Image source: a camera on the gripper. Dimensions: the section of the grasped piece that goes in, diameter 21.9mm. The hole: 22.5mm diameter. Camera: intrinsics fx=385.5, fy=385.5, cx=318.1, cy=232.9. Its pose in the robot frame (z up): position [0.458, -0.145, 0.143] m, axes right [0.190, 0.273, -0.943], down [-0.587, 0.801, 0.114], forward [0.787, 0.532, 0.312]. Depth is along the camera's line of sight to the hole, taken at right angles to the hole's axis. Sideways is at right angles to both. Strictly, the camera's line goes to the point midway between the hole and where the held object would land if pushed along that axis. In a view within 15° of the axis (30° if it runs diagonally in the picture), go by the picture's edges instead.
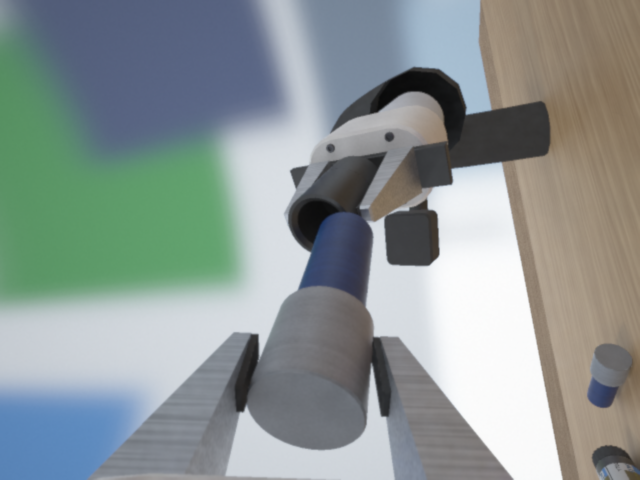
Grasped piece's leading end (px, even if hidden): (346, 234)
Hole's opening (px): (319, 226)
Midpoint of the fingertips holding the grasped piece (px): (315, 345)
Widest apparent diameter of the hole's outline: 53 px
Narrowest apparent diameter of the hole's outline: 43 px
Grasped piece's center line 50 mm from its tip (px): (325, 322)
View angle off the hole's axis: 37°
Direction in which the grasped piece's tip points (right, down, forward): [0.18, -0.50, 0.85]
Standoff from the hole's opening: 4.2 mm
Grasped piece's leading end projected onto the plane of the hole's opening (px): (349, 229)
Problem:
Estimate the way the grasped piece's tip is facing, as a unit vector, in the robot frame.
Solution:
[0.99, 0.10, 0.04]
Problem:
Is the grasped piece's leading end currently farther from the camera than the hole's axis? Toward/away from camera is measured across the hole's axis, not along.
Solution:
No
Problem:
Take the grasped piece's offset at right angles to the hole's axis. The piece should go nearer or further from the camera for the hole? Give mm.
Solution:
Further, 7.9 mm.
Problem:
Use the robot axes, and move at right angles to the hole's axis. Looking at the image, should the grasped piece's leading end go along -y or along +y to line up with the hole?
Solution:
-y
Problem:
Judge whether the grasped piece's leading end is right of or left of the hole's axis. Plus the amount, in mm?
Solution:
Right, 10.7 mm
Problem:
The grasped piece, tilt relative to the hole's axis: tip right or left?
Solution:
Left
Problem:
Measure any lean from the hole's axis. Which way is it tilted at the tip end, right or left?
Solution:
left
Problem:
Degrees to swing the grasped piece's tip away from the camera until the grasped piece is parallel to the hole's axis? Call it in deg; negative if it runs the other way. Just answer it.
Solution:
-6
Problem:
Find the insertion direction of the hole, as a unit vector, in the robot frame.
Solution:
[0.97, 0.15, -0.17]
